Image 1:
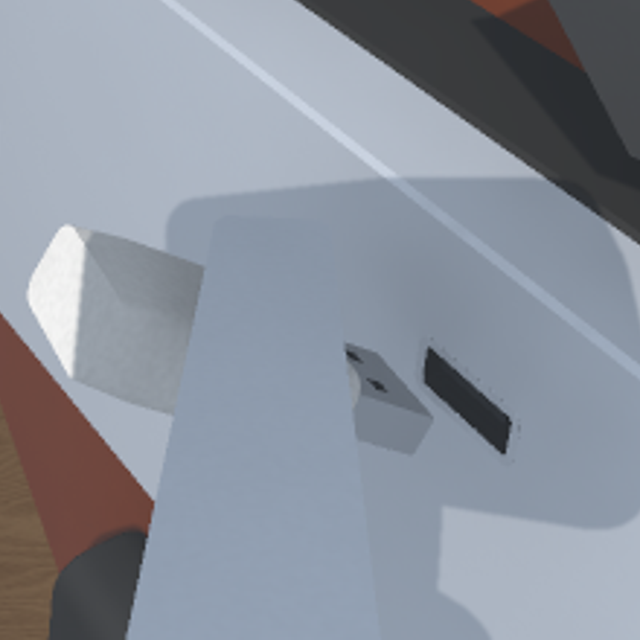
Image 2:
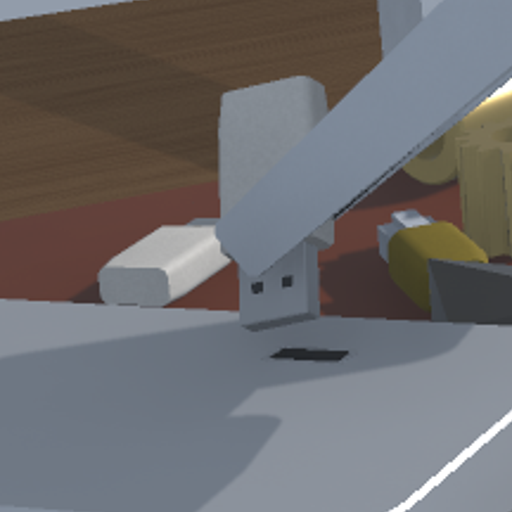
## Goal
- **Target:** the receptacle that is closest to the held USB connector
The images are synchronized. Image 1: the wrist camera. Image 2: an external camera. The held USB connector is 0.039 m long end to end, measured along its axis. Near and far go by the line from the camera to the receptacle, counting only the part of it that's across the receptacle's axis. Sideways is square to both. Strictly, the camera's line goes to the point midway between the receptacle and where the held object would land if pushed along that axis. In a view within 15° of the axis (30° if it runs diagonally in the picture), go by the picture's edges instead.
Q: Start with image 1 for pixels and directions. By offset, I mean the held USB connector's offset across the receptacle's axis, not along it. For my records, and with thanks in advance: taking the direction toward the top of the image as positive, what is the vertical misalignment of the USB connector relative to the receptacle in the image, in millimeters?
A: +2.8 mm

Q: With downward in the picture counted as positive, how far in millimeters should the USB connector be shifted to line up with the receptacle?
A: +2.8 mm

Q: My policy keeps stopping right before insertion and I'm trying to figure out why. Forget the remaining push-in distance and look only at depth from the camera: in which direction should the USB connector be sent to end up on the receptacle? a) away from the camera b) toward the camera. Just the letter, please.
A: b

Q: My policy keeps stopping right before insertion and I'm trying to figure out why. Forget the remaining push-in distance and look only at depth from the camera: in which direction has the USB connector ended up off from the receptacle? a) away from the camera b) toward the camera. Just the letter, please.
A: a

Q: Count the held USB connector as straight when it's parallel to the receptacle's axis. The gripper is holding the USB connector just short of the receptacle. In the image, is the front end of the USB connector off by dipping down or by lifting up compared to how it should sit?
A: down

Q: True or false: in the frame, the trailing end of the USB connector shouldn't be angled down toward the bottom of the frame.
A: False

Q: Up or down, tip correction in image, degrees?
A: Up 30°

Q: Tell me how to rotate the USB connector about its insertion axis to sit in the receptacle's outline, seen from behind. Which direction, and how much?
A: Clockwise, 4 degrees

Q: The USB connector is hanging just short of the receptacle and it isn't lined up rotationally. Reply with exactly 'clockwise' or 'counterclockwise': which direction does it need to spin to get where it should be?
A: clockwise
